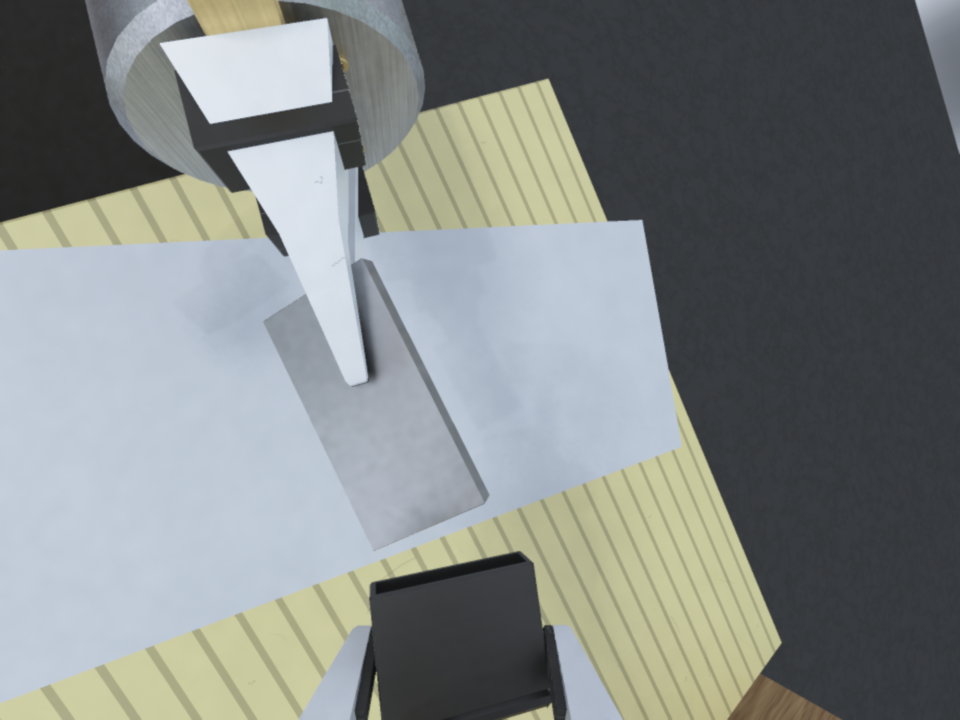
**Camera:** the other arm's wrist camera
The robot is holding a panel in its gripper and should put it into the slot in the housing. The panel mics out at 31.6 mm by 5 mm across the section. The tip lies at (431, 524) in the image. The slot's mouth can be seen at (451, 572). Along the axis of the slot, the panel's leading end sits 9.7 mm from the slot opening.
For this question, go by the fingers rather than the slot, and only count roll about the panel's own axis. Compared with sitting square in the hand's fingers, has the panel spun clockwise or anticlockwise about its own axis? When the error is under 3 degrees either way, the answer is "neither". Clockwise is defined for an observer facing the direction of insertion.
Clockwise
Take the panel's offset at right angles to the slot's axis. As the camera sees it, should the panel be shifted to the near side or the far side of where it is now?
the near side
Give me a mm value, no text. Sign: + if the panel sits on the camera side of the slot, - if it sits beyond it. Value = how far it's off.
-6.0
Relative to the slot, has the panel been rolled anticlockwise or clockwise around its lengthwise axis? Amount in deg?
29.9 degrees clockwise
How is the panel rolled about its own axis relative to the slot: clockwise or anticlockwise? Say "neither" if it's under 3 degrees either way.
Clockwise
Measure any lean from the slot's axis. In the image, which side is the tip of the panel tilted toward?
Right
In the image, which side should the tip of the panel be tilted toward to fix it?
Left
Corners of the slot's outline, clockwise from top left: (375, 582), (517, 552), (527, 561), (375, 594)
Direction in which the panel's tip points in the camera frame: [0.45, 0.89, -0.06]
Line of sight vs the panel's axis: 77.5 degrees
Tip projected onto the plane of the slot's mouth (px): (435, 565)
